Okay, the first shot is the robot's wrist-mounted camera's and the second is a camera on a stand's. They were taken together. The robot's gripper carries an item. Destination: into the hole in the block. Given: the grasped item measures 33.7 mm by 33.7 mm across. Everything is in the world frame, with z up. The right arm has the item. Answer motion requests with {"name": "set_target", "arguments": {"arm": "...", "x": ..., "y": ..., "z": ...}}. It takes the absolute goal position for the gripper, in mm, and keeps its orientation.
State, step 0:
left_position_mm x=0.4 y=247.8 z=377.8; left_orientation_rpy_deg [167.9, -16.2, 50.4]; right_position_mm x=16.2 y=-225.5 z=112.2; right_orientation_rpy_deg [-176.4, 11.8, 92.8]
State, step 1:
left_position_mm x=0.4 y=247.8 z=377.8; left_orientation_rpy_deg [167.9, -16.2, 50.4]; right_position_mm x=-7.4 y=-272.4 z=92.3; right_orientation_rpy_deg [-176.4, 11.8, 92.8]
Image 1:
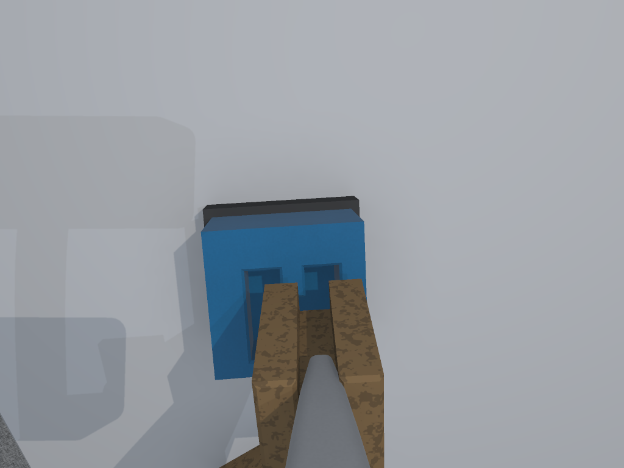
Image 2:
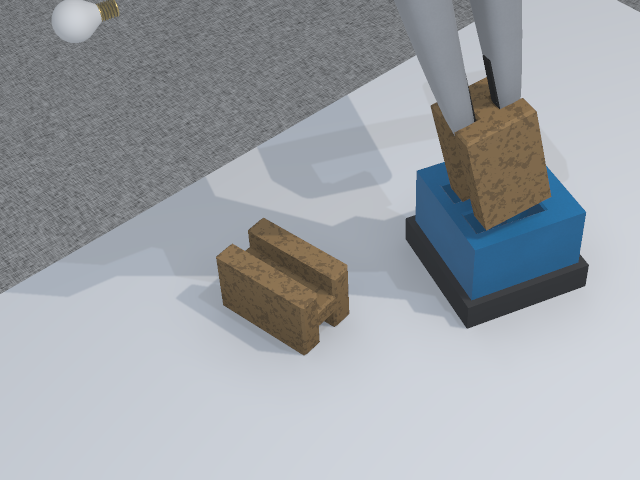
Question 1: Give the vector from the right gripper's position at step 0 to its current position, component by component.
x=-23.6 y=-46.9 z=-19.9
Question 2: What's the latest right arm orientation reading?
[-176.4, 11.8, 92.8]
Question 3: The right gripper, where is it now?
x=-7.4 y=-272.4 z=92.3
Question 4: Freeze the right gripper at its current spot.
{"name": "set_target", "arguments": {"arm": "right", "x": -7.4, "y": -272.4, "z": 92.3}}
